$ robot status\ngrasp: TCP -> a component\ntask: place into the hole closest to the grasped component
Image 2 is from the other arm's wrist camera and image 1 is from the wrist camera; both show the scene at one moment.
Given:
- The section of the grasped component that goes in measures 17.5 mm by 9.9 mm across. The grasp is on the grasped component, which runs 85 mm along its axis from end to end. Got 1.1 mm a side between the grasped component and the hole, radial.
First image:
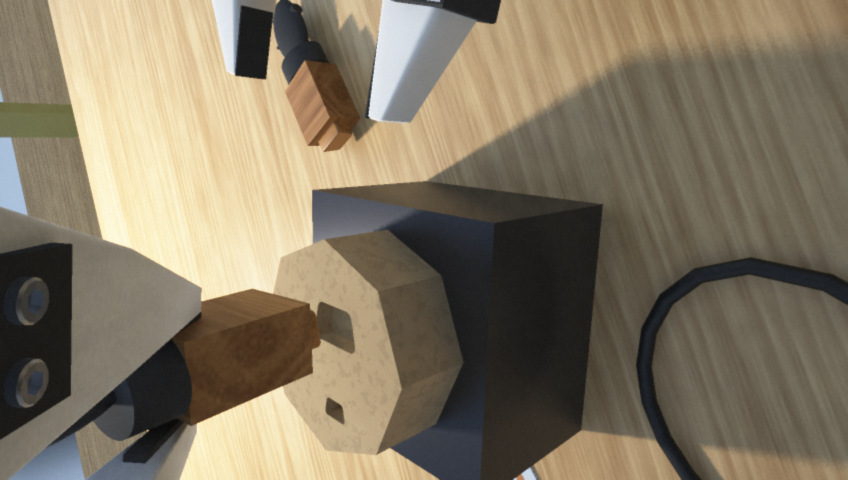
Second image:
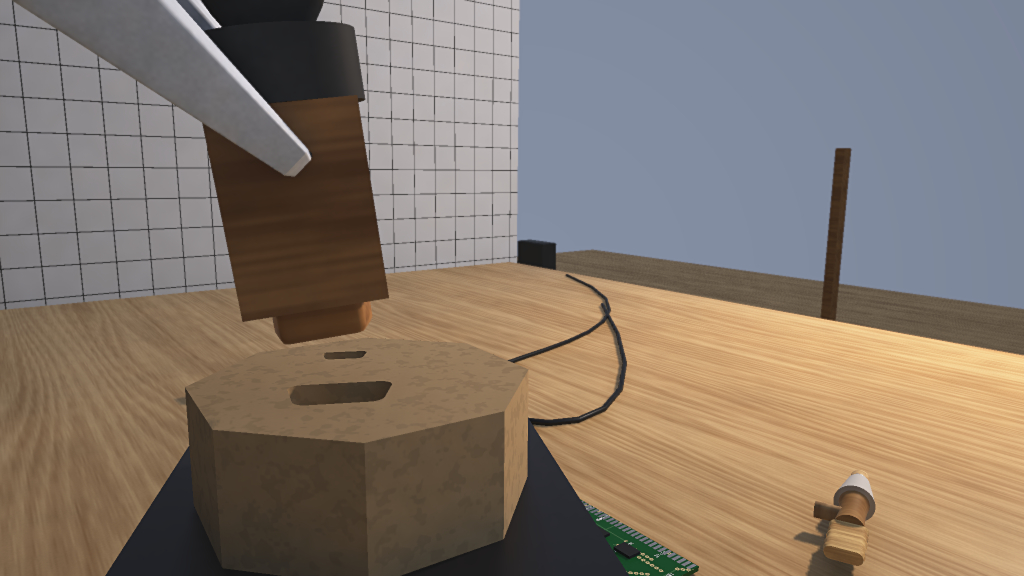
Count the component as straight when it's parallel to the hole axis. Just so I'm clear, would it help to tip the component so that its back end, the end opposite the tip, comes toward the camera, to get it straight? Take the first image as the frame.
No

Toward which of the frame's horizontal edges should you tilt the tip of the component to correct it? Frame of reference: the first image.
Toward the bottom edge

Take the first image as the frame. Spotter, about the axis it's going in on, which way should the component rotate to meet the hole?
Clockwise

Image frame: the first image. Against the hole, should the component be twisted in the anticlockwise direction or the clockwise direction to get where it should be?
clockwise

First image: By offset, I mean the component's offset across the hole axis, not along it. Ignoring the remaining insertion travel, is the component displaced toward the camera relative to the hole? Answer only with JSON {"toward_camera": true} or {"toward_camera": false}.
{"toward_camera": true}

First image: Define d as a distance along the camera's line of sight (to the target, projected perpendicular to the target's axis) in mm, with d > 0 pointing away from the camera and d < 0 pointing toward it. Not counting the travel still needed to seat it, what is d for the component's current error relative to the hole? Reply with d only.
-3.8

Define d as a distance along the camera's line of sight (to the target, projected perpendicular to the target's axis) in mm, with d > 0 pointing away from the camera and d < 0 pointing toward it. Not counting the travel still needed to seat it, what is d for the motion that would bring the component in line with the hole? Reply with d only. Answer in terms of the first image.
3.8

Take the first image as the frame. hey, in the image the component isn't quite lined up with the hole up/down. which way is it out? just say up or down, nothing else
up

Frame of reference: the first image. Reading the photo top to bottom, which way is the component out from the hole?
Toward the top
